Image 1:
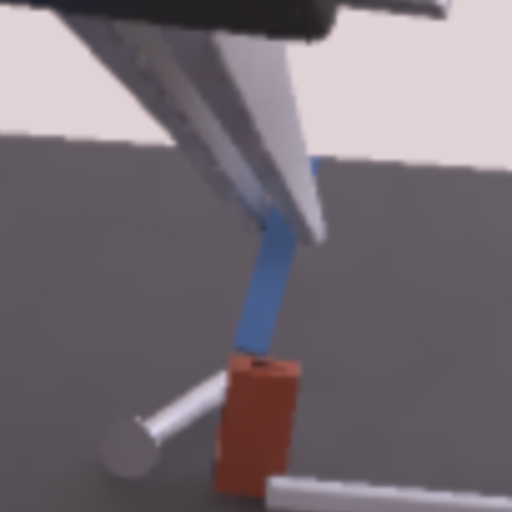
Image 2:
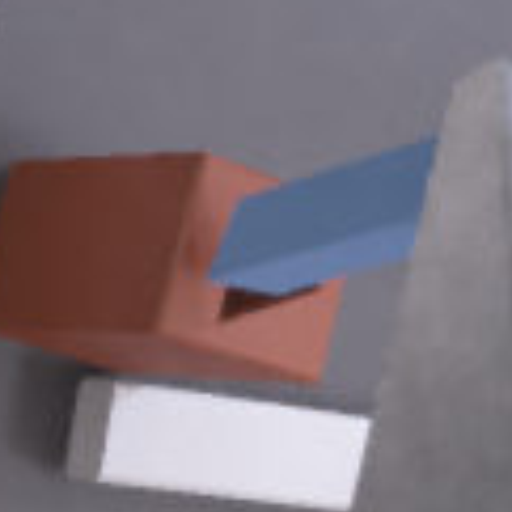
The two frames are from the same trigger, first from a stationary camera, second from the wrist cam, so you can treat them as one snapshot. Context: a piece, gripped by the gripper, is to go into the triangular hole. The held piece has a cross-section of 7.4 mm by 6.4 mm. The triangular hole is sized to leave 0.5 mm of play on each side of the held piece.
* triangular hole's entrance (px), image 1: (264, 365)
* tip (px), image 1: (246, 351)
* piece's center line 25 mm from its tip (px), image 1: (278, 237)
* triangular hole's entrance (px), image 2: (264, 269)
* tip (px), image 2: (237, 259)
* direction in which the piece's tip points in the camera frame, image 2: [-0.80, 0.31, 0.51]
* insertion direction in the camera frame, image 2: [-0.68, 0.12, 0.72]
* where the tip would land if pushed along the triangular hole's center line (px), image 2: (218, 259)
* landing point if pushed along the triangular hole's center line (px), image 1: (245, 363)

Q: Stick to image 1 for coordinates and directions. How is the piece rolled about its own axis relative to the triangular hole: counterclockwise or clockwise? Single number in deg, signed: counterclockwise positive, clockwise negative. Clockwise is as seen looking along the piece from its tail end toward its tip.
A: -21

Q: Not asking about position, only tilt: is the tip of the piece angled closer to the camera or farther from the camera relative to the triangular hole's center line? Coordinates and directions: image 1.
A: closer

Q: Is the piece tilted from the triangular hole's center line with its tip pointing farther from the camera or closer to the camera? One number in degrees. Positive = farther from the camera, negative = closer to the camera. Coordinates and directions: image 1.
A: -16

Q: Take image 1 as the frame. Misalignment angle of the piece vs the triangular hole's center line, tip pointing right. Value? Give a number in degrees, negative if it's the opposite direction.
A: -8

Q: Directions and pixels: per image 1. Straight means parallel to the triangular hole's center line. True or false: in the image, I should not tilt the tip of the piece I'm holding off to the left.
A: True

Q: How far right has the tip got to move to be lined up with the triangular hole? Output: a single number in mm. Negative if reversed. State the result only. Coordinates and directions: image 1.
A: 4

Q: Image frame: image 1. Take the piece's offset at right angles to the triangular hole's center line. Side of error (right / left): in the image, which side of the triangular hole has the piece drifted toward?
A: Left

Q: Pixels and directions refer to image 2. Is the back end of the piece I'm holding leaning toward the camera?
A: No.

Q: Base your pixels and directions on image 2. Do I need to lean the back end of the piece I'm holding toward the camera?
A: Yes.
